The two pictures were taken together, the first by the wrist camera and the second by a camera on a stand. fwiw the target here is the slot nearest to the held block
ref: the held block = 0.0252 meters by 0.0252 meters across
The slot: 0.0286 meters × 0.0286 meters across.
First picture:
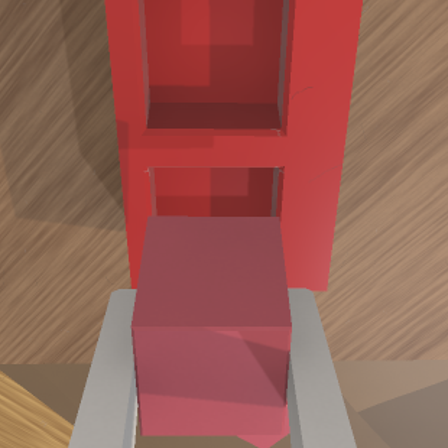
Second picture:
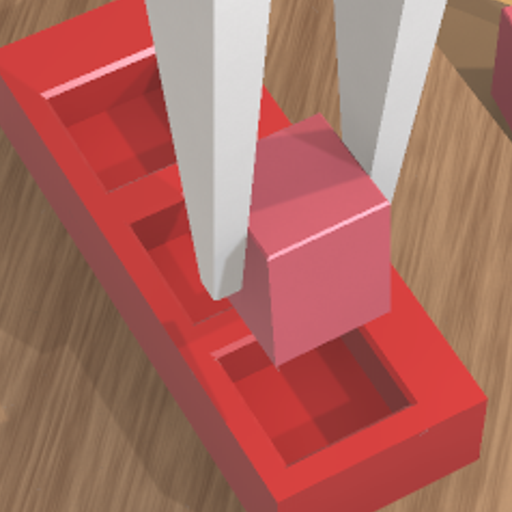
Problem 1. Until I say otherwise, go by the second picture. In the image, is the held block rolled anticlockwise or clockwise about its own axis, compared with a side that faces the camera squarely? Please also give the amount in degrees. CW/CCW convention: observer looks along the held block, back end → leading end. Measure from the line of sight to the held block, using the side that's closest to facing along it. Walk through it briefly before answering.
Across its leading end, its midline runs from [245, 320] to [354, 269]
Square to the camera, that would run from [237, 298] to [363, 291]
So it's rolled about 27° anticlockwise
Answer: Anticlockwise, 27 degrees

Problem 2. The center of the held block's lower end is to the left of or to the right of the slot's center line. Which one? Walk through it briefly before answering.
Leading end at [300, 294], slot at [313, 378]
Gap along the axis ≈ 22.6 mm
Pushed straight in, it lands at [299, 359]
Its miss has a component of 14.1 px to the left
Scale that way ≈ 4.97 px/mm
Offset = 14.1 / 4.97 = 2.8 mm
Answer: Left

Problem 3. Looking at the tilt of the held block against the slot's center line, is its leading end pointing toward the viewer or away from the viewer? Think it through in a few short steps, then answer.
Leading end at [300, 294]
30 mm back along its center line: [295, 193]
If it were straight, that would be at [301, 199]
The difference has a component of 5.8 px away from the viewer
At about 4.45 px/mm, that's 5.8 / 4.45 = 1.3 mm
Its back end leans asin(1.3 / 30) = 2° that way, so its leading end points toward the viewer
Answer: Toward

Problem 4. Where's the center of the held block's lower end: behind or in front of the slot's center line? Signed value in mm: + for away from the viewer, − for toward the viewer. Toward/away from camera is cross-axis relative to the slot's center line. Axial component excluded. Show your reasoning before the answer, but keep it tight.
The second picture: leading end at [300, 294], slot at [313, 378]
The first picture: leading end at [213, 267], slot at [214, 222]
Let g be the gap along the axis, d the offset away from the second picture's camera, and s the offset to the right in the second picture
s ≈ -2.8 mm
In the second picture it looks 16.0 mm out along the axis: 0.54 g + 0.84 d = 16.0
In the first picture it looks 9.1 mm out along the axis: 0.59 g - 0.69 d + 0.41 s = 9.1
Solving: g = 22.6 mm, d = 4.5 mm
Answer: 4.5

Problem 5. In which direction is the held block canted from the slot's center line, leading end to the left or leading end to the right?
Right
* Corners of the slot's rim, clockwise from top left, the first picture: [148, 170], [279, 170], [273, 269], [155, 270]
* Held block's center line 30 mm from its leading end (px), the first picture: [212, 373]
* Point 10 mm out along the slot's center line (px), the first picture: [214, 249]
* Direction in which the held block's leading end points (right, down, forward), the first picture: [-0.02, -0.57, 0.82]
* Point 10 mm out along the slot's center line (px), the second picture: [314, 350]
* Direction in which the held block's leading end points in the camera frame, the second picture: [0.00, 0.53, 0.85]
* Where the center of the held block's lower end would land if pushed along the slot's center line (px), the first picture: [213, 203]

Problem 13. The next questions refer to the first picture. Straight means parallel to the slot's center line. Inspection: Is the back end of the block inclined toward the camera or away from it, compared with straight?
The back end is inclined 3° toward the camera.

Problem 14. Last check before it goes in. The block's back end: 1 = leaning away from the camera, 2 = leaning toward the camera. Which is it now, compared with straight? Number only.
2
